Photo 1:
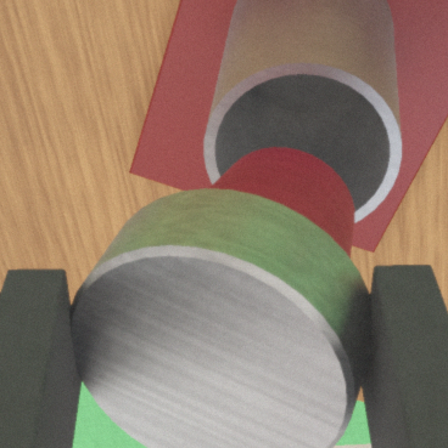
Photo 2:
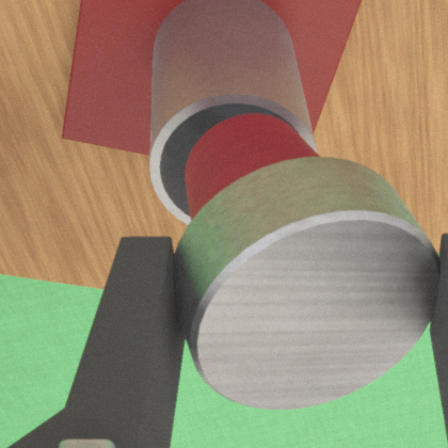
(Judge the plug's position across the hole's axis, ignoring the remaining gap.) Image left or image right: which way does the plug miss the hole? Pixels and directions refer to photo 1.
Image left
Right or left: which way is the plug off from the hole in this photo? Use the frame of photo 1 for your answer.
It's off to the left.
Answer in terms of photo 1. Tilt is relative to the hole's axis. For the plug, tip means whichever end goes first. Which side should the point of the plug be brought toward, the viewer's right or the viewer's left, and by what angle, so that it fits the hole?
The viewer's left, 12°
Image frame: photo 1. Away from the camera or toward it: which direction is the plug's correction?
Toward the camera.
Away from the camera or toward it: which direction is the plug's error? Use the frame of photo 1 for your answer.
Away from the camera.
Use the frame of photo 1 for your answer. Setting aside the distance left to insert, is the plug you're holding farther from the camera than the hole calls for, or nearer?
Farther
